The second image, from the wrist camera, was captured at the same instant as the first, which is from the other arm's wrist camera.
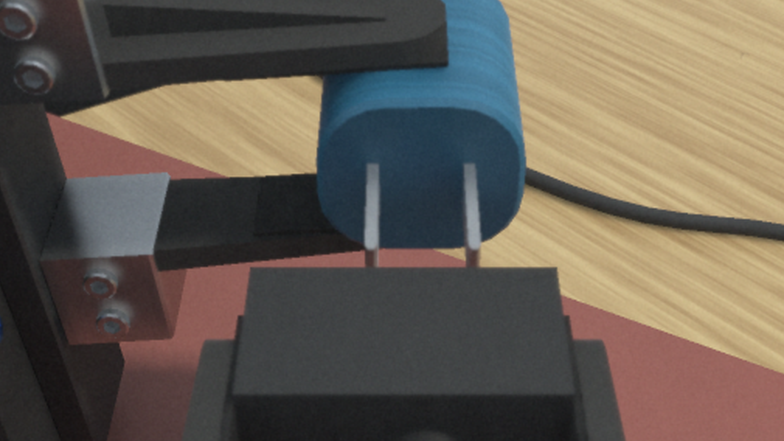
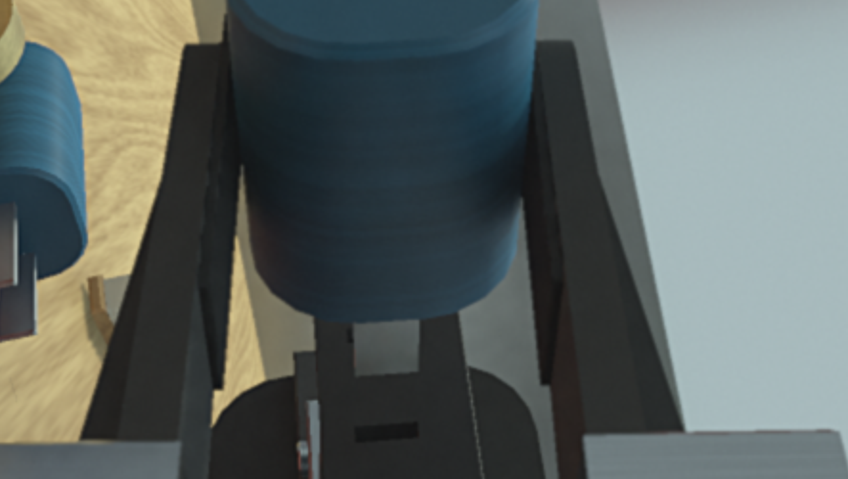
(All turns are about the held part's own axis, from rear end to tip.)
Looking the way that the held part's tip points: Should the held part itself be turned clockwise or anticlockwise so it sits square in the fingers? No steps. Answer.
clockwise
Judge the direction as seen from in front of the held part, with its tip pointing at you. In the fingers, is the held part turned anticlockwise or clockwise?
clockwise
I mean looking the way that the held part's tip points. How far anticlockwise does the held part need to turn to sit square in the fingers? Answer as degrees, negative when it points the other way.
-4.2
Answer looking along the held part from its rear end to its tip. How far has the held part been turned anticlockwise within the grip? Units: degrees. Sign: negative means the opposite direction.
+4.2
